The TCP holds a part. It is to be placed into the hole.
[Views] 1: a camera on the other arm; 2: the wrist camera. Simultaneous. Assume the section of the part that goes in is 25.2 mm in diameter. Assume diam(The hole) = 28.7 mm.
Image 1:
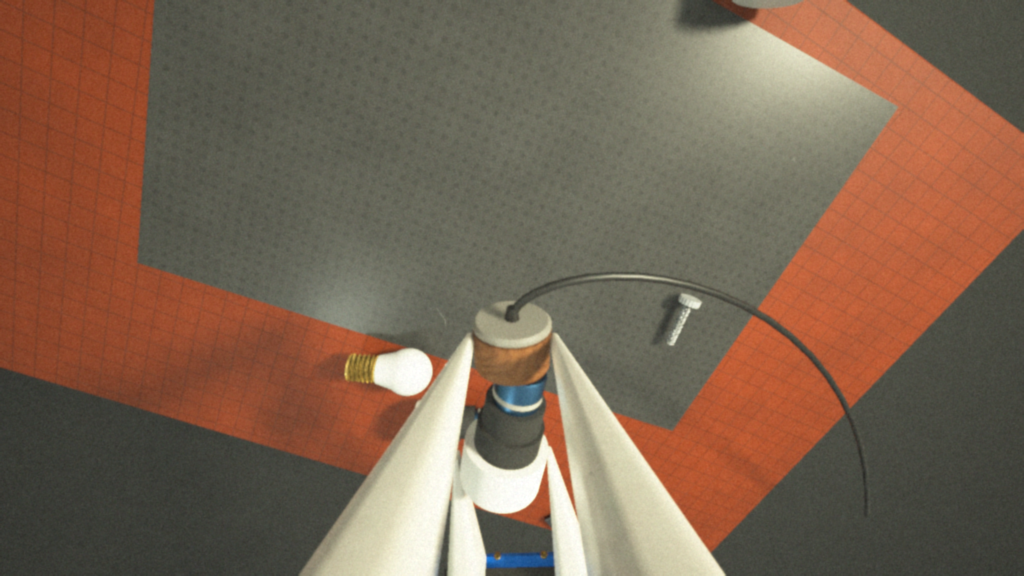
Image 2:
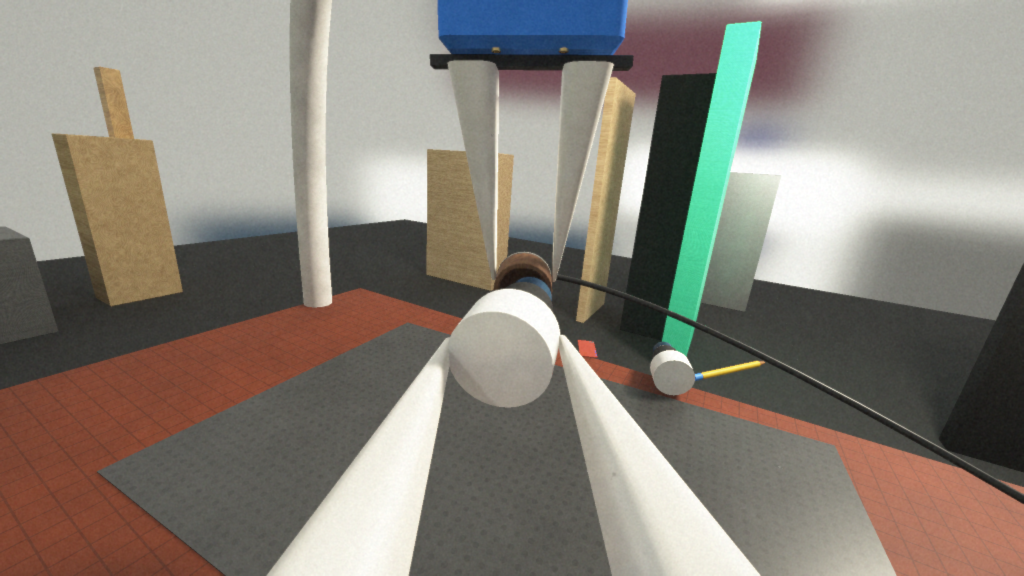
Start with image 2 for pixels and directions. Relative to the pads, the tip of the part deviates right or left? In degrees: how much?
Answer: Right, 14.4°
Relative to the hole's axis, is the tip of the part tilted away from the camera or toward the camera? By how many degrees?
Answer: Away, 1.6°
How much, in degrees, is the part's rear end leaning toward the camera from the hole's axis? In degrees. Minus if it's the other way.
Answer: 1.6
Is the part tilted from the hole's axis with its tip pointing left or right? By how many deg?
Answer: Right, 9.5°
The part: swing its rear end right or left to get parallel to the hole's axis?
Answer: Right
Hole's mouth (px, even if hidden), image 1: (512, 361)
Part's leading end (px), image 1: (522, 369)
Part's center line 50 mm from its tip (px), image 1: (506, 443)
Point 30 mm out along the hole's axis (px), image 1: (512, 407)
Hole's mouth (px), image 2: (522, 291)
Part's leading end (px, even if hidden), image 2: (530, 296)
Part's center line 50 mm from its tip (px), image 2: (511, 334)
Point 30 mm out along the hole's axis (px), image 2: (520, 313)
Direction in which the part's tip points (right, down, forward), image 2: [0.23, -0.34, 0.91]
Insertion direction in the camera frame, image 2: [0.06, -0.38, 0.92]
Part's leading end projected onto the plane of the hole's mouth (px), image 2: (531, 292)
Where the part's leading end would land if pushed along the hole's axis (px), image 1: (522, 360)
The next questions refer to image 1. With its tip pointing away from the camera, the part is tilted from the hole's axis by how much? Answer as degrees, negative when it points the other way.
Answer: 2.1
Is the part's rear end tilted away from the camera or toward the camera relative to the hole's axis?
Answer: Toward
